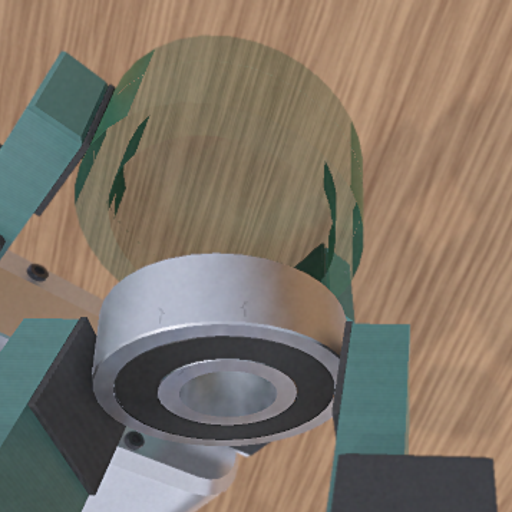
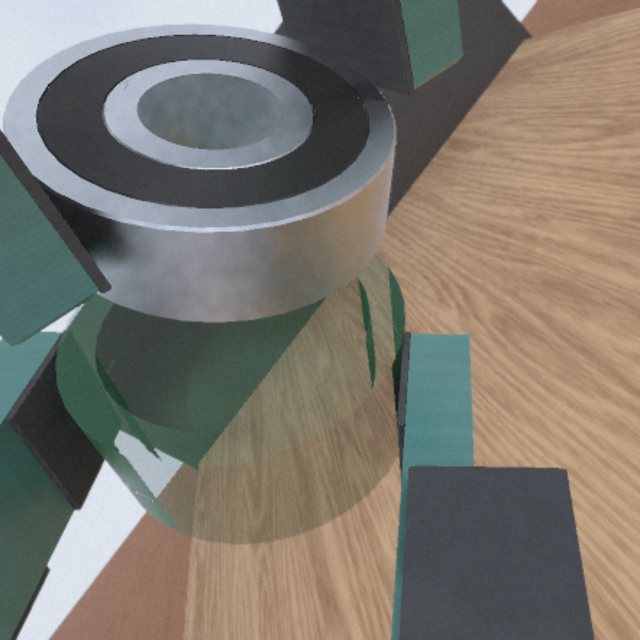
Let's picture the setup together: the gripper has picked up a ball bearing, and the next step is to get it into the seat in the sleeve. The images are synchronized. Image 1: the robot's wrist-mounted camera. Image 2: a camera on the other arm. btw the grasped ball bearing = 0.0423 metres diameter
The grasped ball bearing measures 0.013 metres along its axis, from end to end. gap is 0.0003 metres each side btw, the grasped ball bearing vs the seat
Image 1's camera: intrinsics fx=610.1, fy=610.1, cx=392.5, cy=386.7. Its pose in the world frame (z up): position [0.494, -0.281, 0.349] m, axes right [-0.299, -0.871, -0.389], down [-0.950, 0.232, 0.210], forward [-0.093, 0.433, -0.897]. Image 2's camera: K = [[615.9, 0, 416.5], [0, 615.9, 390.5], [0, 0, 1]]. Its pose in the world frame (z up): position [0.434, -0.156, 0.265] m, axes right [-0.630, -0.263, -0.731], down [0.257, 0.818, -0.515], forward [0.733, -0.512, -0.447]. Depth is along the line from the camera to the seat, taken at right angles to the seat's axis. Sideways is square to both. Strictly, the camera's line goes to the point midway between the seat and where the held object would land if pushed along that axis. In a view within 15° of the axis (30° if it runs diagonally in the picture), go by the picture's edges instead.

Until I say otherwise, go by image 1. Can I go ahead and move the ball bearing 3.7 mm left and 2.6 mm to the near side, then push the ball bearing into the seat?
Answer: No. Swing the ball bearing's rear end 8 degrees left and 6 degrees to the near side, pivoting on its leading end. Then make that move, and push it straight in.
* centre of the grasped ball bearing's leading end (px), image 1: (229, 333)
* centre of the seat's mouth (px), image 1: (225, 236)
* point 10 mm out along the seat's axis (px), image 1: (218, 271)
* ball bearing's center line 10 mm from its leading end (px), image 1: (229, 381)
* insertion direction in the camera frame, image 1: [-0.03, -0.80, 0.60]
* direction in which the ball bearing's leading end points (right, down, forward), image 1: [-0.13, -0.87, 0.48]
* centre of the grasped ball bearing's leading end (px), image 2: (224, 202)
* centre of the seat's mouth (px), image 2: (235, 320)
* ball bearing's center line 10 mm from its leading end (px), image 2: (215, 131)
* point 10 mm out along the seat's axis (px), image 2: (217, 272)
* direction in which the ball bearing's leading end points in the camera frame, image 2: [-0.14, 0.60, 0.79]
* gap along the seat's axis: 22.2 mm
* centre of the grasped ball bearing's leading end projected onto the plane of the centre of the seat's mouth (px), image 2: (262, 323)
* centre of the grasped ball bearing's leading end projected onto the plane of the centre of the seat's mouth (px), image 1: (242, 251)

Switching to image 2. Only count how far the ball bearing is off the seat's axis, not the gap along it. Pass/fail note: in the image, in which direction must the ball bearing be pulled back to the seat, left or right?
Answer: Left

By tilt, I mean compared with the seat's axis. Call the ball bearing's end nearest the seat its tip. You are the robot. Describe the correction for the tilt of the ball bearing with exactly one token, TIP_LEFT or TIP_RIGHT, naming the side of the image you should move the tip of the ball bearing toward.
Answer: TIP_RIGHT

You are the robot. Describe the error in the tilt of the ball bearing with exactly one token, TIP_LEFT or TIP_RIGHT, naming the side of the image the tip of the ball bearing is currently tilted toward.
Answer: TIP_LEFT
